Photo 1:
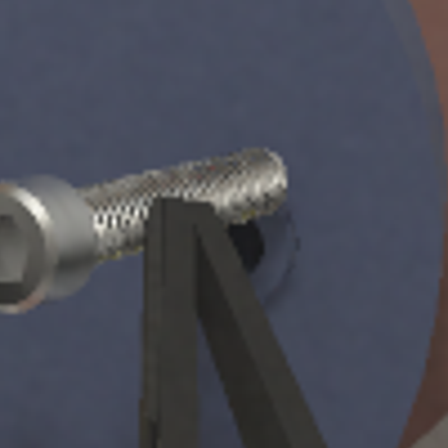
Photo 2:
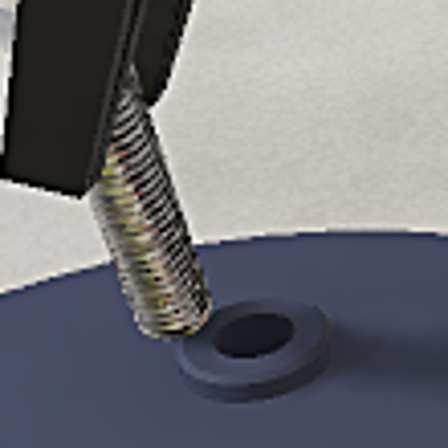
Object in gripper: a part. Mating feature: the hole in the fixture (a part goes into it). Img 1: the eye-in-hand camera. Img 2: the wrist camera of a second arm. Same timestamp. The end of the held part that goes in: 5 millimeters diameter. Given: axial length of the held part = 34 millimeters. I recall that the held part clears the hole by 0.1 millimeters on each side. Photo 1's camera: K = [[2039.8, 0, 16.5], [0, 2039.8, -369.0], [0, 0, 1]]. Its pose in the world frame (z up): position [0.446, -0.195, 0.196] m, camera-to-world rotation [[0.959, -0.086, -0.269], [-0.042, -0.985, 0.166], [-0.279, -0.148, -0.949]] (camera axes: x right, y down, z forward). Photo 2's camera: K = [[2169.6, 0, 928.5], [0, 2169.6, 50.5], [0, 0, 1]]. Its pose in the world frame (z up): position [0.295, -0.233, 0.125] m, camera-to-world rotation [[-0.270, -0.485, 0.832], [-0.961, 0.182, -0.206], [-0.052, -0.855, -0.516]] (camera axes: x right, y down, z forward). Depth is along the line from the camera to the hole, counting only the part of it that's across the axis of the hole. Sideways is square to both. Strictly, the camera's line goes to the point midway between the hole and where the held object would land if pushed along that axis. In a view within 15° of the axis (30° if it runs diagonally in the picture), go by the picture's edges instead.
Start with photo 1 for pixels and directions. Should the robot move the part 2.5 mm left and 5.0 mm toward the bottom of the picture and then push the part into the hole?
Not yet. Tilt the part's tail end 22 deg right, pivoting on its leading end. Then make that move, and push it straight in.
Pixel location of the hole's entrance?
(229, 244)
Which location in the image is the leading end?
(261, 180)
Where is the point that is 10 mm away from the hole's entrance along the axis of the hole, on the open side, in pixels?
(212, 273)
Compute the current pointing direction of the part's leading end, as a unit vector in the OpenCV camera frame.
[0.57, 0.10, 0.82]
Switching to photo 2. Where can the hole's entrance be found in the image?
(254, 335)
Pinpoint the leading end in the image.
(174, 311)
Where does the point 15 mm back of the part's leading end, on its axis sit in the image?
(123, 170)
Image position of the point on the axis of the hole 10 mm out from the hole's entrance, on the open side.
(230, 204)
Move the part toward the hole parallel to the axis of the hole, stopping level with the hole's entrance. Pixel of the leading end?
(177, 323)
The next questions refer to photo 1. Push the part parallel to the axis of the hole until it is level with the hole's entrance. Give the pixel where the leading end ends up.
(262, 178)
